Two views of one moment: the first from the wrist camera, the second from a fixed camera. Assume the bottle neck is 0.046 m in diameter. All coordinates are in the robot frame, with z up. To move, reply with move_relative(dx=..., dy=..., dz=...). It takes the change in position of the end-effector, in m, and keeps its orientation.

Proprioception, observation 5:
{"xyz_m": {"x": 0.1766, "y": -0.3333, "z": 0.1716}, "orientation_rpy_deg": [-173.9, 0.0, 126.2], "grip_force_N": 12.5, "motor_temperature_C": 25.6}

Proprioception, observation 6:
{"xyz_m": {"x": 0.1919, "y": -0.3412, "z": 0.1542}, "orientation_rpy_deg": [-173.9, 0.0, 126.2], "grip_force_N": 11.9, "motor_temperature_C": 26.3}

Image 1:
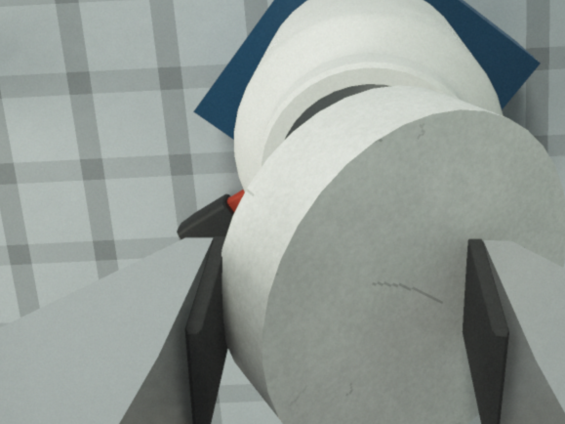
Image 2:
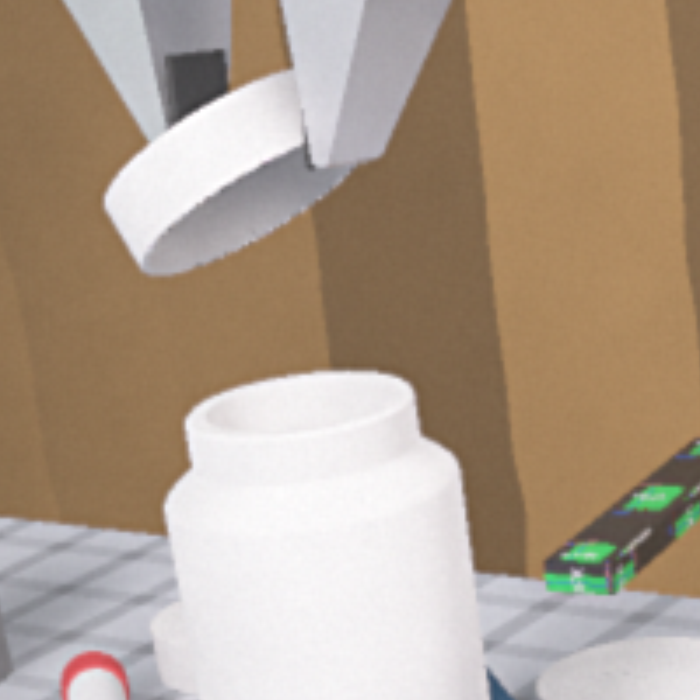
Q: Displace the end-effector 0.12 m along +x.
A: move_relative(dx=0.1200, dy=0.0000, dz=0.0000)

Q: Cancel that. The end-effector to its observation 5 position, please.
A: move_relative(dx=-0.0153, dy=0.0079, dz=0.0174)

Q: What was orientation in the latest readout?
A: [-173.9, 0.0, 126.2]
